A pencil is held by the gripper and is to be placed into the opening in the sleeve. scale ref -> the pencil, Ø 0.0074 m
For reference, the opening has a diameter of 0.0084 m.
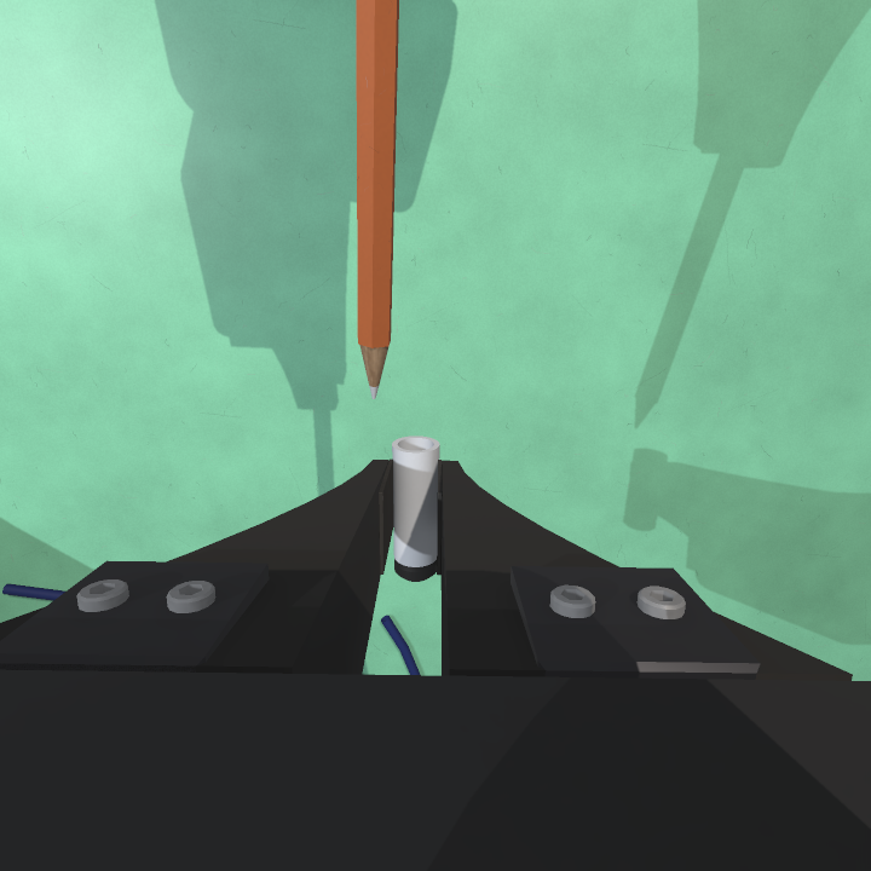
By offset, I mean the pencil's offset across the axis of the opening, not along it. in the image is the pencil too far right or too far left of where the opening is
too far left

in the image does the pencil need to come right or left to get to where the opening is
right

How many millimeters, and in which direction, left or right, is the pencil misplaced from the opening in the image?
9.2 mm, left

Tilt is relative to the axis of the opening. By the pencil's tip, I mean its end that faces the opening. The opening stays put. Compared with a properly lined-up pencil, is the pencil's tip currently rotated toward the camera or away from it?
The tip is rotated 9° away from the camera.

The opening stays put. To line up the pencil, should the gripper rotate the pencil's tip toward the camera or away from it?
Rotate the tip 9° toward the camera.

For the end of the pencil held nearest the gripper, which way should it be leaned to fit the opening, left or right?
left
